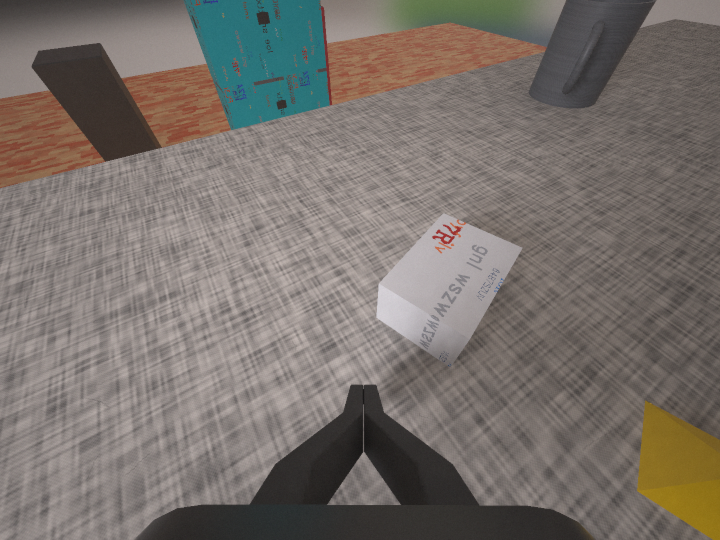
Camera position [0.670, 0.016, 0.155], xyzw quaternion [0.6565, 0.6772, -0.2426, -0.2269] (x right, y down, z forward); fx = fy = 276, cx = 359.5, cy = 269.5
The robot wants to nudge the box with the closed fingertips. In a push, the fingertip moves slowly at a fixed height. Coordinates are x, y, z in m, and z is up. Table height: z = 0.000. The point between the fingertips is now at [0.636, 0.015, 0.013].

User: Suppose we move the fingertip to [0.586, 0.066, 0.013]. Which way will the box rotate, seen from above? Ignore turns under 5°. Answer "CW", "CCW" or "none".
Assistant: CCW

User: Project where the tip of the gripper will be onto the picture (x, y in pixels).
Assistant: [452, 312]

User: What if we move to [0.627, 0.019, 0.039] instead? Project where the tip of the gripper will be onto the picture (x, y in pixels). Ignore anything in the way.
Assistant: [373, 362]

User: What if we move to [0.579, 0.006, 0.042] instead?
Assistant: [348, 270]

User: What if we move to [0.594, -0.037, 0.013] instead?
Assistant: [274, 319]

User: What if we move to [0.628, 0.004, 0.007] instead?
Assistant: [342, 386]
